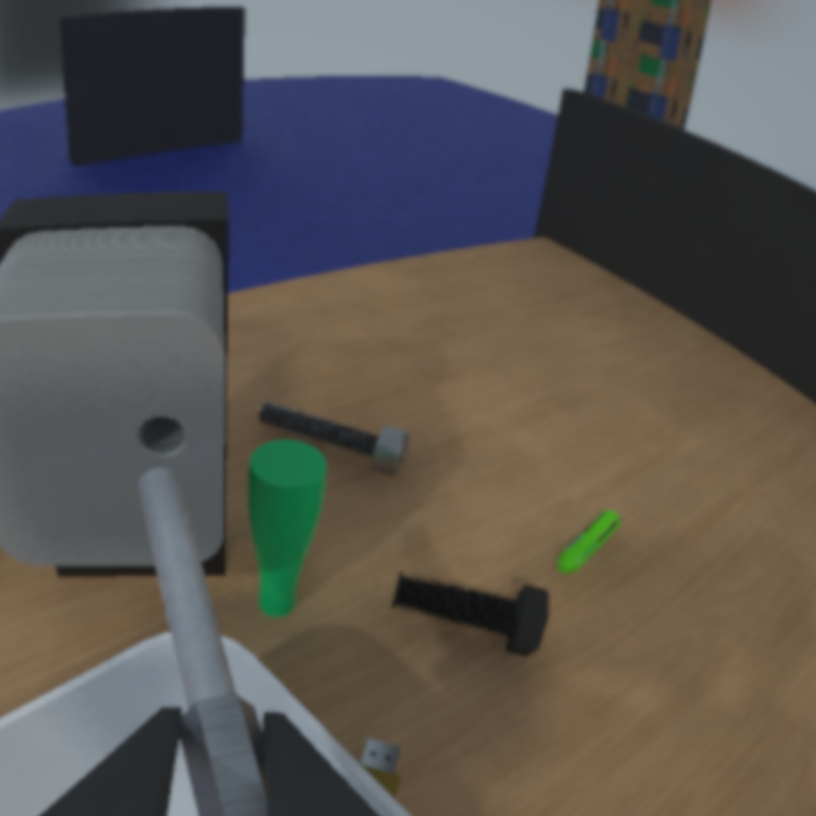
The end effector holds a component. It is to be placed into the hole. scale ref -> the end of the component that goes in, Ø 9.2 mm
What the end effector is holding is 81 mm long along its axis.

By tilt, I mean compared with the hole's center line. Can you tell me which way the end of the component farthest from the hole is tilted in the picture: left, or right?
Right
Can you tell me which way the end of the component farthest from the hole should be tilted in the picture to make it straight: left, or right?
Left
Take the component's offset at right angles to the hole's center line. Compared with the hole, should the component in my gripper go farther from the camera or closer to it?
It should go farther from the camera.
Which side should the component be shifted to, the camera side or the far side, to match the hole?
The far side, 4.8 mm.
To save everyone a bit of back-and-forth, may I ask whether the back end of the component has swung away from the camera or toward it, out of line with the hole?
Away
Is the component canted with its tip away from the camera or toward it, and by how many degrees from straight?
Tip toward the camera, 5.2°
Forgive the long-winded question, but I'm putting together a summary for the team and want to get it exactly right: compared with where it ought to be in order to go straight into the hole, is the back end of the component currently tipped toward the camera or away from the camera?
Away
